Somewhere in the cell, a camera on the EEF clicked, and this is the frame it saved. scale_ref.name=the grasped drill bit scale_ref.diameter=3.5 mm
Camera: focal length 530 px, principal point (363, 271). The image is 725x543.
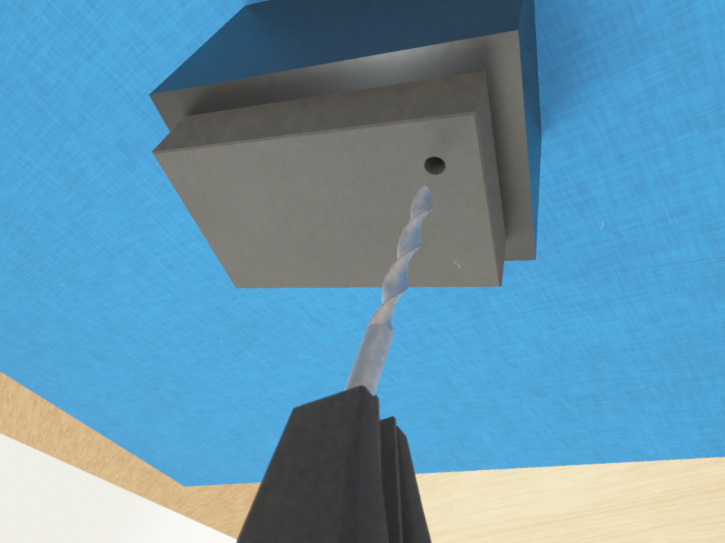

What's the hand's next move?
It's lined up and straight, so push it straight in.
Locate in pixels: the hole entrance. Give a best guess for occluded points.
(434, 165)
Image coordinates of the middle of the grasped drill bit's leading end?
(426, 193)
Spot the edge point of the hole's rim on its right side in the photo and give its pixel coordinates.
(445, 168)
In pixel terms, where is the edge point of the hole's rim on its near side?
(437, 157)
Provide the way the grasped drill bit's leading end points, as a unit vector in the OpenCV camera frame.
[0.28, -0.70, 0.65]
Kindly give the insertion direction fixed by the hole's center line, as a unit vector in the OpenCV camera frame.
[0.25, -0.70, 0.66]
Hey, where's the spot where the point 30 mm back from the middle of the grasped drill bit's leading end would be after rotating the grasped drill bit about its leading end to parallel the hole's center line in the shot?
(385, 339)
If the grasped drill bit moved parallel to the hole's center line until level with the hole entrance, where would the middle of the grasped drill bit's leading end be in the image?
(434, 165)
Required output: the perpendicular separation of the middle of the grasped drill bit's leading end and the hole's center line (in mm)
0.1 mm
